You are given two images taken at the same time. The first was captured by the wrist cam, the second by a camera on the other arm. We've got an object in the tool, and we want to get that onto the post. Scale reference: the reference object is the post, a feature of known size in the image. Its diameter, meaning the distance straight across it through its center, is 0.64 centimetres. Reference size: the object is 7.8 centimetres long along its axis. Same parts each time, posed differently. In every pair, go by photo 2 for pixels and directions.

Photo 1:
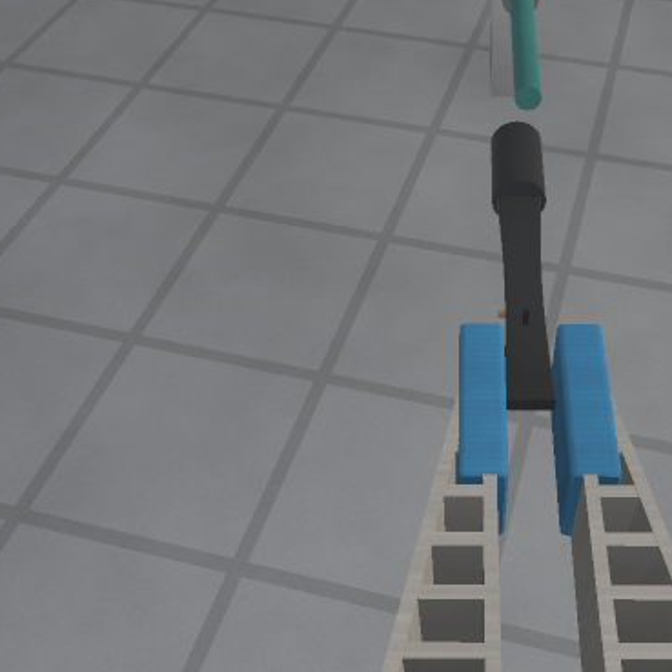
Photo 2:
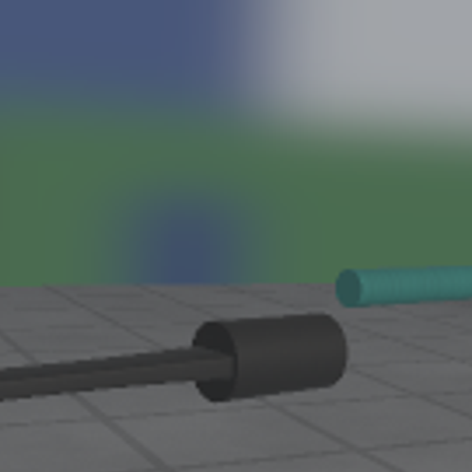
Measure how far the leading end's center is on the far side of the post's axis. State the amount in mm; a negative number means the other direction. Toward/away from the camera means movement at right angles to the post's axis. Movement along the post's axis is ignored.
4

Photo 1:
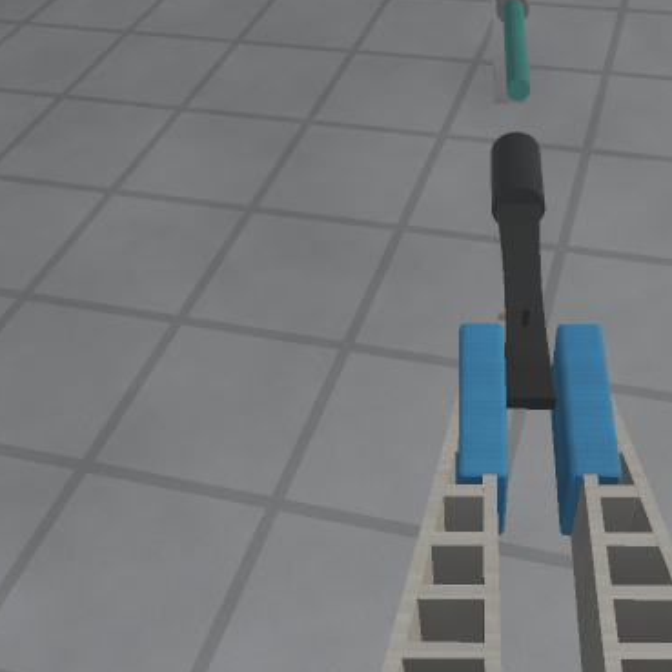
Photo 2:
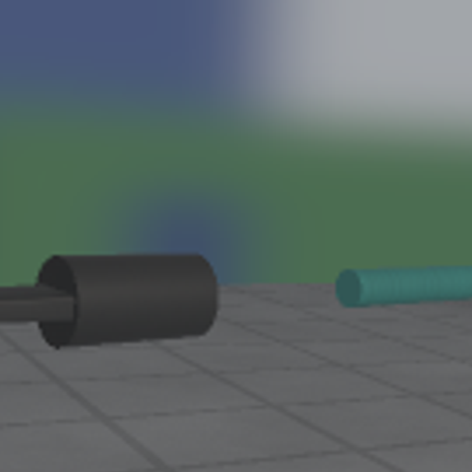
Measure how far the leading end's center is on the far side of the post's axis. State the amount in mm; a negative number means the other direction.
2

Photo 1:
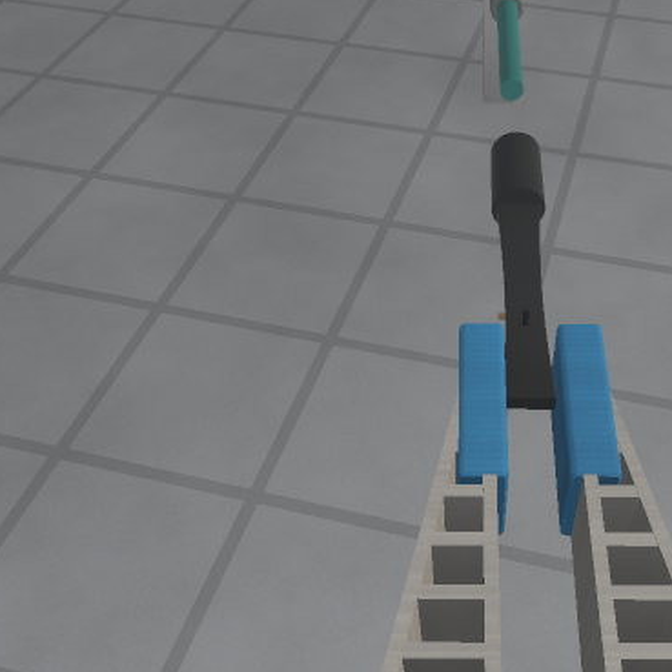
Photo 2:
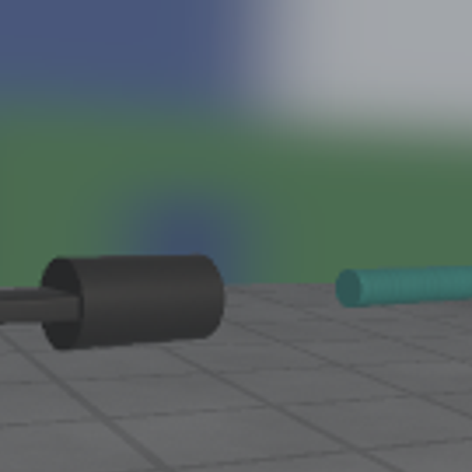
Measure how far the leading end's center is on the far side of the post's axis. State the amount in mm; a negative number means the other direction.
0
